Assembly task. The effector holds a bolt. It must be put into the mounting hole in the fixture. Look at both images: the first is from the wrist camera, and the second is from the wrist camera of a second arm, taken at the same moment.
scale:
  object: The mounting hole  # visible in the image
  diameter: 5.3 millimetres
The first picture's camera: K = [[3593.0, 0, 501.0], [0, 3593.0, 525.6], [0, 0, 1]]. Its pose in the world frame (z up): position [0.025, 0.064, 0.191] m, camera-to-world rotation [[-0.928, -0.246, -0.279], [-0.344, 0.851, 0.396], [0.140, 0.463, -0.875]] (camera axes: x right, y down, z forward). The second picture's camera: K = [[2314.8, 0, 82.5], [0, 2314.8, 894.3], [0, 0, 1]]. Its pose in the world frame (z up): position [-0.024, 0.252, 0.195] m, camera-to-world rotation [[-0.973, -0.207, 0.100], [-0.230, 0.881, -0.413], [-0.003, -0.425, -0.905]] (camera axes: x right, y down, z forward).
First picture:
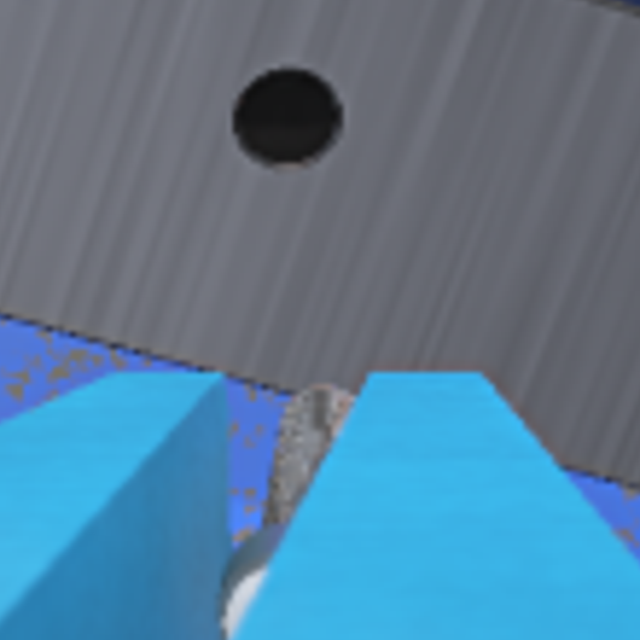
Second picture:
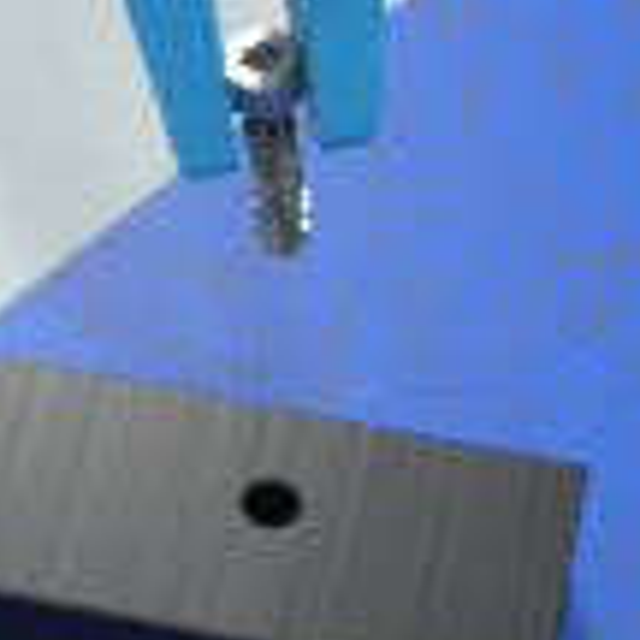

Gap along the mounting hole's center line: 36.5 mm
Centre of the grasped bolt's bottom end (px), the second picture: (284, 240)
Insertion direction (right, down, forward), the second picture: [0.00, 0.43, 0.91]
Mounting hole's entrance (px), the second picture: (271, 502)
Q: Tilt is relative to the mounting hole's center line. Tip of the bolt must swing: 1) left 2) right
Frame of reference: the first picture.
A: 1
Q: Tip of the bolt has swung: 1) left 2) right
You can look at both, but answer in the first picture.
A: 2
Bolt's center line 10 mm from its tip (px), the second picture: (272, 150)
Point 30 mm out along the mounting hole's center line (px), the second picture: (297, 292)
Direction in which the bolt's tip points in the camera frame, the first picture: [0.02, -0.43, 0.90]
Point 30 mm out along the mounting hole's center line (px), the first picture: (345, 359)
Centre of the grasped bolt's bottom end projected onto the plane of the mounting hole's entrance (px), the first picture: (257, 122)
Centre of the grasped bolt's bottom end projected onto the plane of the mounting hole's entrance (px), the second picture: (254, 505)
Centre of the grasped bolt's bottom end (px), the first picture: (324, 425)
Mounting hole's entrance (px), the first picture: (288, 119)
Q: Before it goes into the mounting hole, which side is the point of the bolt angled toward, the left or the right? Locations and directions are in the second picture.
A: It's angled toward the right.
